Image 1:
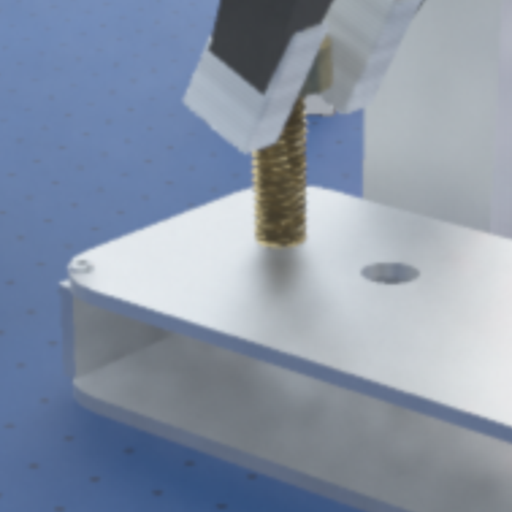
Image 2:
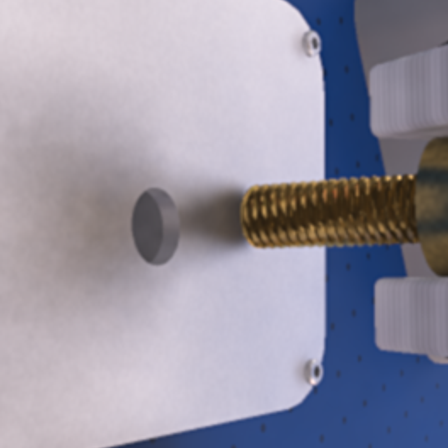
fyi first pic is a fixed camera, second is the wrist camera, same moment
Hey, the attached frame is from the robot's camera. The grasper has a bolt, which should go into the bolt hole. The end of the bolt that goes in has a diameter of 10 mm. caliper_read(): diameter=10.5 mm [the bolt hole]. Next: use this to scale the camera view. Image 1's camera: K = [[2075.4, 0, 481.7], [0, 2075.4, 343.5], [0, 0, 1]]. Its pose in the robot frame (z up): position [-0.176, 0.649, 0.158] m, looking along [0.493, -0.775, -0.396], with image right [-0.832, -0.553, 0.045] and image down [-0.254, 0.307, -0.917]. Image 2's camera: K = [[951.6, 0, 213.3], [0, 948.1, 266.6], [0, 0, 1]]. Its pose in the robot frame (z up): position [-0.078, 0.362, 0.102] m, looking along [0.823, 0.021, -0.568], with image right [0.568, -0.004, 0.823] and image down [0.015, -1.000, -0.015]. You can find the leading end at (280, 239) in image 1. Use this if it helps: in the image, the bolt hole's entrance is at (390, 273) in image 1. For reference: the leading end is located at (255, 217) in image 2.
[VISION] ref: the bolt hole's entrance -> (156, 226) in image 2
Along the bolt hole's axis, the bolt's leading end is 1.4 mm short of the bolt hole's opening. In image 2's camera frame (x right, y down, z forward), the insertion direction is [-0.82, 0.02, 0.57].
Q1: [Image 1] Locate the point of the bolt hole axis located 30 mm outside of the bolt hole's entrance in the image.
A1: (395, 109)
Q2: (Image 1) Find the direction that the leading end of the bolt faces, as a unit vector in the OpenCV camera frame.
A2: [-0.02, 0.92, 0.38]
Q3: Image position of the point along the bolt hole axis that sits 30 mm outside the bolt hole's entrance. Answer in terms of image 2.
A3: (361, 216)
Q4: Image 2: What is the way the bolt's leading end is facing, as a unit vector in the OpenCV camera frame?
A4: [-0.84, 0.02, 0.55]
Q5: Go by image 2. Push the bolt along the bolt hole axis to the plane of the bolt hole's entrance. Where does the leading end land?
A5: (247, 217)
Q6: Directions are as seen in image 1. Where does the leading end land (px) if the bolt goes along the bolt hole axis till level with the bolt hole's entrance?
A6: (280, 247)
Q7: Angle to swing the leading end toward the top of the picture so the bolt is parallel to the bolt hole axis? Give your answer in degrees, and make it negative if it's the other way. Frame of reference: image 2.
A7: 0
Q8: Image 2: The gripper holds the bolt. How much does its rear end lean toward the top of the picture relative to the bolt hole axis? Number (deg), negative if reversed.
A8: 0
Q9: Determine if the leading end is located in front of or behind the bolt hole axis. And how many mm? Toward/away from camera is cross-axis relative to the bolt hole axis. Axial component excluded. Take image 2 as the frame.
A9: 22.7 mm behind
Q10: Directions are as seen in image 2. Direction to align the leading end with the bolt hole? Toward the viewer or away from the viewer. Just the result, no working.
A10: toward
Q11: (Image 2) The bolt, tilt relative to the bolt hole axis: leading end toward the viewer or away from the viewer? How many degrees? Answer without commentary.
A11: 1° toward
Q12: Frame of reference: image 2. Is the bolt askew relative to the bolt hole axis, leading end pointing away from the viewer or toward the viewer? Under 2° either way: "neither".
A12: neither
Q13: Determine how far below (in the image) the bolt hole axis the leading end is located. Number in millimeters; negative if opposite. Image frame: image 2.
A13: -0.6
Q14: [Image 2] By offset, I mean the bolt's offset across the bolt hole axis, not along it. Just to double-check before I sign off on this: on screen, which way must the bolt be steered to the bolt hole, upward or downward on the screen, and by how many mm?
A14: Downward, 0.6 mm
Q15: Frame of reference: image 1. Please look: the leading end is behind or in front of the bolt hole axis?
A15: behind
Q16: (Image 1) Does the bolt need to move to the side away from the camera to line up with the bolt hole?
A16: No
